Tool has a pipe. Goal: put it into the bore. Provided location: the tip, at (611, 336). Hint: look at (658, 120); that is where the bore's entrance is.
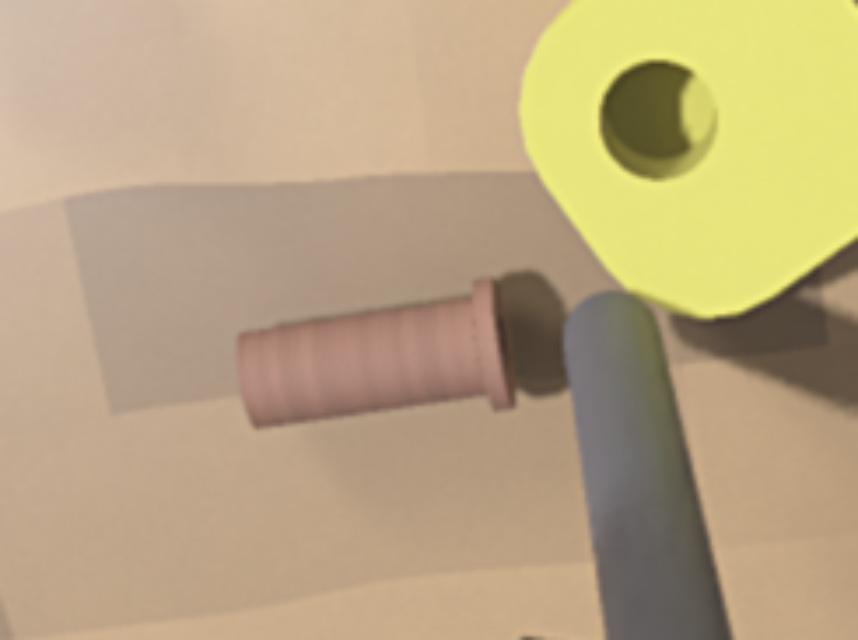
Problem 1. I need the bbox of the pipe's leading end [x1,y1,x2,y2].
[563, 290, 660, 380]
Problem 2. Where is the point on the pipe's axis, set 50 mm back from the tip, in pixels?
(658, 581)
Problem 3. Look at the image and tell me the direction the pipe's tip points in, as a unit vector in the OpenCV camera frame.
[-0.10, -0.50, 0.86]
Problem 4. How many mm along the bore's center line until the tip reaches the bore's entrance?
Can't tell exactly when looking along the axis: probably 0 to 7 mm. A side view would help.
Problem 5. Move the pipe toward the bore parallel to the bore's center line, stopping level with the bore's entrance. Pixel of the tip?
(612, 333)
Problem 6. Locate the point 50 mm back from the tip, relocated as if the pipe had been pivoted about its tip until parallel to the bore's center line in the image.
(592, 475)
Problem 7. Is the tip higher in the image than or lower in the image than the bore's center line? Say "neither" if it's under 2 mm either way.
Lower
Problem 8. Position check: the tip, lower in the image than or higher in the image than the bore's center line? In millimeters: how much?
Lower, 21 mm
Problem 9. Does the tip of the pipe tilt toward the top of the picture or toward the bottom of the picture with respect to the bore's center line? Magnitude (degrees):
Up, 10 degrees
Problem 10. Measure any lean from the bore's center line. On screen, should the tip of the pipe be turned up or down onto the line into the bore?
down
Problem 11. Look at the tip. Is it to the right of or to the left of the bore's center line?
Left
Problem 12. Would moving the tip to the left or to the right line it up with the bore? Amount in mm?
Right, 5 mm
